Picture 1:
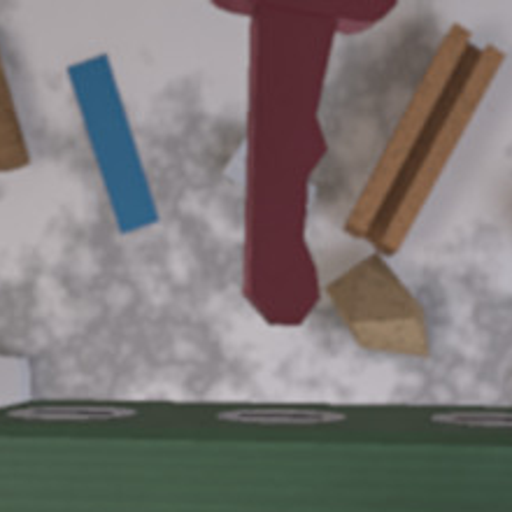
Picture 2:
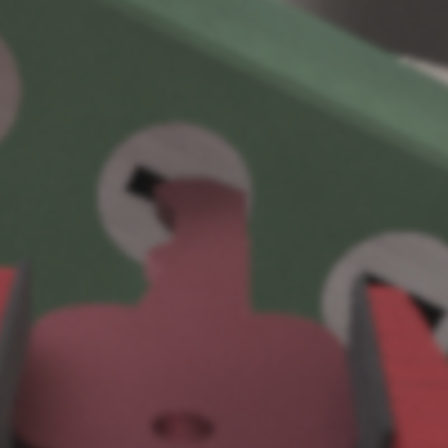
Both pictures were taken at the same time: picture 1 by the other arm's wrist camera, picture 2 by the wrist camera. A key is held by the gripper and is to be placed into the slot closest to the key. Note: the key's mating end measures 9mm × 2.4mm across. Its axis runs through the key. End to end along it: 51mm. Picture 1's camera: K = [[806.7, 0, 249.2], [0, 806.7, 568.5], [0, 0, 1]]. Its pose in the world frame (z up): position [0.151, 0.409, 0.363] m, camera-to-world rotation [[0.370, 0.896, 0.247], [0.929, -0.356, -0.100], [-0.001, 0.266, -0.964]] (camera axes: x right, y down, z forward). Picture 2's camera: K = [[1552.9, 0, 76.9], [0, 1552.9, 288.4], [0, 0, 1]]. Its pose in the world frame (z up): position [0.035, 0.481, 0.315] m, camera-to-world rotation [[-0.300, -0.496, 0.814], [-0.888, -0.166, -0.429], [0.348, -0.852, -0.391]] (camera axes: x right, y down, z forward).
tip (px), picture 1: x=284, y=325
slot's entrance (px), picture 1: x=281, y=416
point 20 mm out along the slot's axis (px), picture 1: x=284, y=231
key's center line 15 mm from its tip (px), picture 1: x=290, y=174
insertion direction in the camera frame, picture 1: [-0.01, 0.96, 0.28]
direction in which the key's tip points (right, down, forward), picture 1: [-0.03, 0.97, 0.24]
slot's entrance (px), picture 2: x=174, y=197
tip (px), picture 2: x=194, y=188
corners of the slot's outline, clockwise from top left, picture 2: x=137, y=163, x=226, y=205, x=211, y=231, x=123, y=190
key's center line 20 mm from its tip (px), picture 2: x=190, y=278
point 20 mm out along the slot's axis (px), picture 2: x=176, y=275
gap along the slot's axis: 10 mm
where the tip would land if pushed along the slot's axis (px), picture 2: x=192, y=155
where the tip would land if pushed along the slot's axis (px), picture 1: x=282, y=420
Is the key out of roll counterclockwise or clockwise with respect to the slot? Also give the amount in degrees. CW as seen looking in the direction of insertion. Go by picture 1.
24° counterclockwise
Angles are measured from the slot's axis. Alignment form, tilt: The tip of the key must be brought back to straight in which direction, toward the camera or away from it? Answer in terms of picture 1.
The tip must be brought back 2° away from the camera.
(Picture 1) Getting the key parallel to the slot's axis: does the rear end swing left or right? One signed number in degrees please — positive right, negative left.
-1
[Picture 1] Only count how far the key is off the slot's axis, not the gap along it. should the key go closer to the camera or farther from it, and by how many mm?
farther from the camera, 5 mm
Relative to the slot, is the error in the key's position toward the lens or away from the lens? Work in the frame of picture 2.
Toward the lens
